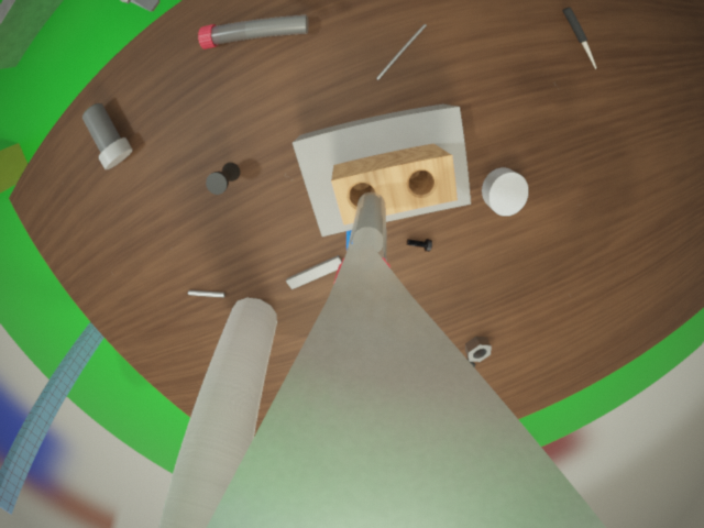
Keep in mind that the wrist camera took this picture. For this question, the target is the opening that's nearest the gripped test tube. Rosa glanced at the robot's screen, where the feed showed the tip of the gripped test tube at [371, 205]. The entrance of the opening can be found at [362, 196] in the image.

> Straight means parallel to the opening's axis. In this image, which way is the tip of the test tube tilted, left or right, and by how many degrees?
Right, 6 degrees
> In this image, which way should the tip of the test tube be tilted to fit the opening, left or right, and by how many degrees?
Left, 6 degrees
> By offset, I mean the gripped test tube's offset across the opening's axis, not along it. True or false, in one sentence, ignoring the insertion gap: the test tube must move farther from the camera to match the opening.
False, it must not move farther from the camera.
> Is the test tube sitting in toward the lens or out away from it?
out
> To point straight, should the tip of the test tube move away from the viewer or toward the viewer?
toward
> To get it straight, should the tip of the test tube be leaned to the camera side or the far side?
Lean it 3° to the camera side.
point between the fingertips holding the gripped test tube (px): [360, 276]
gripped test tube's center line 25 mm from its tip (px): [370, 218]
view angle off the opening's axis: 19°
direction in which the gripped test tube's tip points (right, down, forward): [0.09, -0.50, 0.86]
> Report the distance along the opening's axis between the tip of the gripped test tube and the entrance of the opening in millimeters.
Can't tell exactly from this far: roughly 4 to 29 mm. A closer look would help.
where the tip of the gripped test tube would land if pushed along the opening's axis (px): [370, 197]
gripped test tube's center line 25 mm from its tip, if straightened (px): [374, 219]
